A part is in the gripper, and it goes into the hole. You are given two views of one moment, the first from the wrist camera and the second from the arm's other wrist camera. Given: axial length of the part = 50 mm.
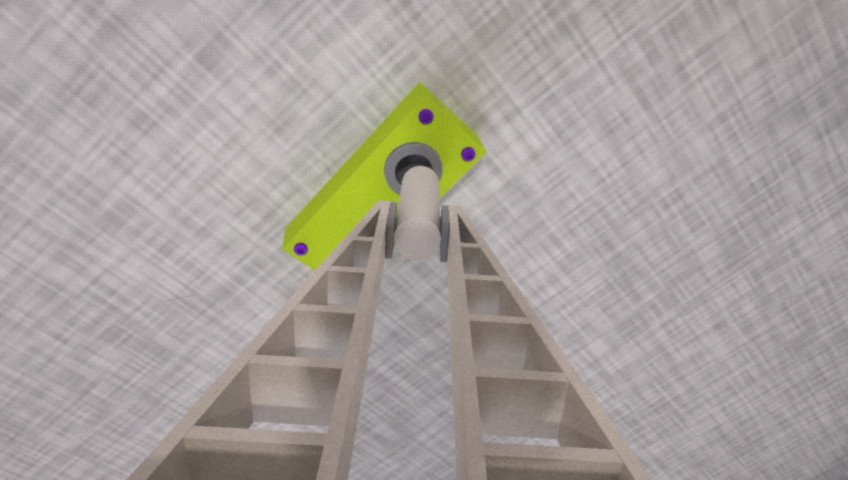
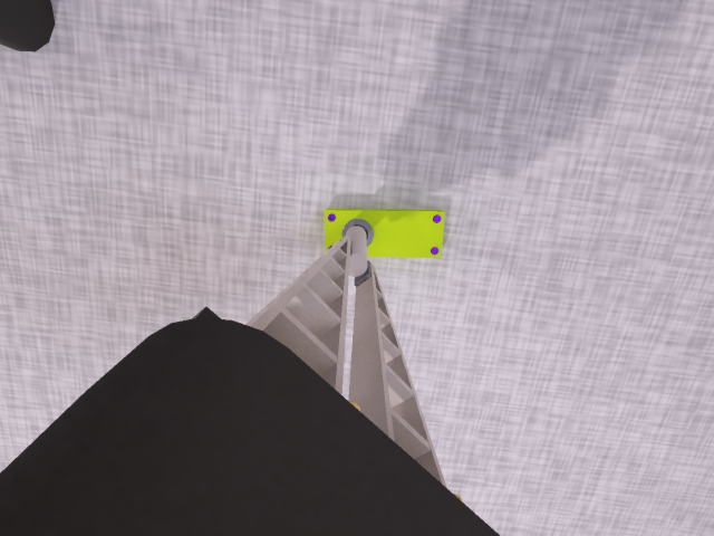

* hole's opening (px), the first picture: (413, 172)
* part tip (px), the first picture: (420, 183)
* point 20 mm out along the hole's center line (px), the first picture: (420, 195)
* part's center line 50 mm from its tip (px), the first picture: (417, 239)
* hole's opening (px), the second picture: (357, 235)
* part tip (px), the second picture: (356, 235)
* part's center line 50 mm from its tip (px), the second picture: (354, 265)
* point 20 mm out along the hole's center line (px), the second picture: (357, 239)
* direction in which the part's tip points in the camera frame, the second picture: [0.01, -0.42, 0.91]
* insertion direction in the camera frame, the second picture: [0.02, -0.24, 0.97]
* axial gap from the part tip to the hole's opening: 11 mm
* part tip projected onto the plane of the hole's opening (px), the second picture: (356, 233)
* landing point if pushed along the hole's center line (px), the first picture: (417, 171)
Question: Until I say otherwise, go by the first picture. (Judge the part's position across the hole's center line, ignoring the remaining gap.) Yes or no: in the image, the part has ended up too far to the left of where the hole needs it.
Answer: No
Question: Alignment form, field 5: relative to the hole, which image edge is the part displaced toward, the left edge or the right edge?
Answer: Right edge
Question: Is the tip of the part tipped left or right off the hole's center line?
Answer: right
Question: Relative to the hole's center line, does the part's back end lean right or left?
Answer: left
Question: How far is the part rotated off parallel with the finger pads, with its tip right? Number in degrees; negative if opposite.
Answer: 0
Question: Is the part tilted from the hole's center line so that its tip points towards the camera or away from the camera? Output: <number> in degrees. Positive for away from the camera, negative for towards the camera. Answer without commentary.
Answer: 9
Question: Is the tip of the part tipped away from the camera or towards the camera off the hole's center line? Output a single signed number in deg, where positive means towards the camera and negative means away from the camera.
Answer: -9
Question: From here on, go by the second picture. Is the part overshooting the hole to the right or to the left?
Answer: left
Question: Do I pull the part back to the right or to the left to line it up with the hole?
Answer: right
